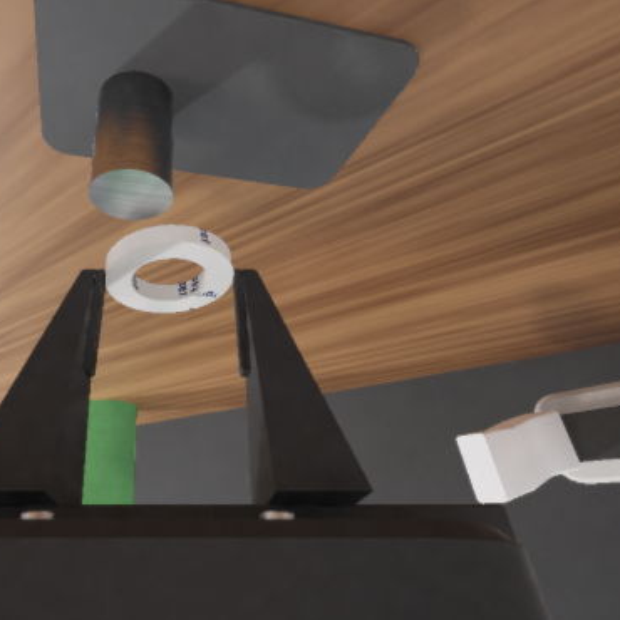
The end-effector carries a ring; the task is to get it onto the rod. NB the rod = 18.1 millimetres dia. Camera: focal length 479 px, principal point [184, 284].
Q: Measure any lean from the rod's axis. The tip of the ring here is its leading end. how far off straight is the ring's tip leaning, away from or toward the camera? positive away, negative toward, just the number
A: +7.1°
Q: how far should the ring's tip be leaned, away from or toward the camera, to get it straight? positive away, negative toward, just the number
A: -7.1°
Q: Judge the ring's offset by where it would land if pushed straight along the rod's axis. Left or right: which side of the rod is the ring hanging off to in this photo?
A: right
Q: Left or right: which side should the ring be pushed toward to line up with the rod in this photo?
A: left
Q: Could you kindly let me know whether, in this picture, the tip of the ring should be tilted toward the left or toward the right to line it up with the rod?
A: The tip should be tilted toward the right.
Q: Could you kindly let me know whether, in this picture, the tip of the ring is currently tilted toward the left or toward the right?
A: The tip is tilted toward the left.
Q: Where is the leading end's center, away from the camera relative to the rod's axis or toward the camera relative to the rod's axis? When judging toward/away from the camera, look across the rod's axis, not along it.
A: Away
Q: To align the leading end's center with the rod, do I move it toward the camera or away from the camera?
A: Toward
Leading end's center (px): [168, 264]
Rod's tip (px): [131, 196]
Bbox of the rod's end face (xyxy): [88, 169, 173, 219]
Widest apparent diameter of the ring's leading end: 126 px
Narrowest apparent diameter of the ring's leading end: 72 px
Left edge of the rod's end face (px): [88, 194]
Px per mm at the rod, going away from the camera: 2.8
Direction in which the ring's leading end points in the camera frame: [-0.07, -0.84, 0.54]
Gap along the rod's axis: 3 mm
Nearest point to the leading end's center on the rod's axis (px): [130, 209]
